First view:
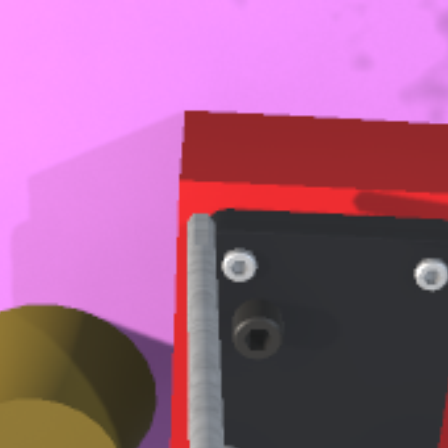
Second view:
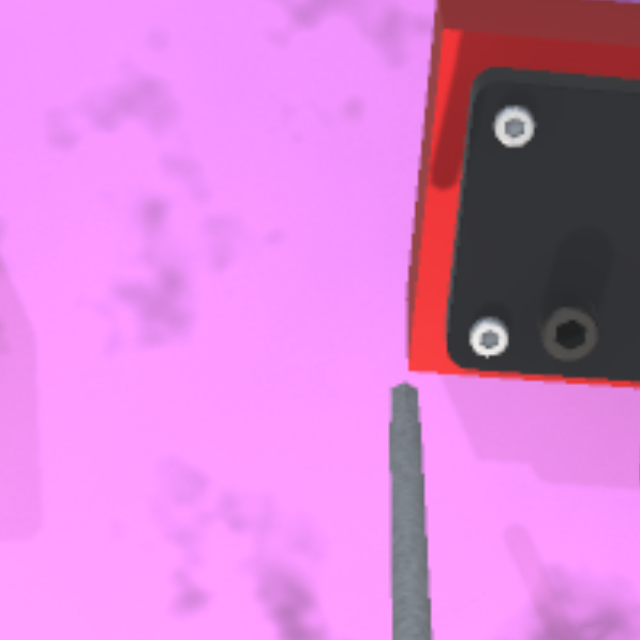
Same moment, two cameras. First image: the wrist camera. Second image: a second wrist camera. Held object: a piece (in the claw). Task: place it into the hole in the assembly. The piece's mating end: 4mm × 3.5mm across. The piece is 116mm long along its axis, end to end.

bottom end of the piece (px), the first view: (200, 222)
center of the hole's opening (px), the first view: (258, 339)
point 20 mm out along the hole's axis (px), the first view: (259, 416)
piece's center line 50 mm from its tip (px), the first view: (206, 428)
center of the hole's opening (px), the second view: (570, 334)
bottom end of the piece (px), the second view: (404, 394)
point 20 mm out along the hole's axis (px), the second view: (586, 401)
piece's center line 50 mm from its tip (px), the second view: (410, 584)
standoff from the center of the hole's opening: 2 mm
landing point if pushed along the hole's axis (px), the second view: (404, 389)
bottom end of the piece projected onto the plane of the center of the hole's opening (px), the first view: (200, 216)
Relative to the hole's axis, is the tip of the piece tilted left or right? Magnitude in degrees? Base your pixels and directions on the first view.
left, 2 degrees
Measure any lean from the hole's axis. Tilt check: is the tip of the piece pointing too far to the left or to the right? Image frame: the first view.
left
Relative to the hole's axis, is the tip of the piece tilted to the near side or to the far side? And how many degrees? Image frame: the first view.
0 degrees
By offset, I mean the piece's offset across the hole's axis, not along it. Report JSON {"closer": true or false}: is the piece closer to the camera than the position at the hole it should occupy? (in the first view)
{"closer": true}
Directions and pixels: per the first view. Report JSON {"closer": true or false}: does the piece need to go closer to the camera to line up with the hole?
{"closer": false}
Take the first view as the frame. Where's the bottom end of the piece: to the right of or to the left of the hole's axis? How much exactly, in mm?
left, 9 mm
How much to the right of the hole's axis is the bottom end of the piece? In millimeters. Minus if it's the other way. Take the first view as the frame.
-9
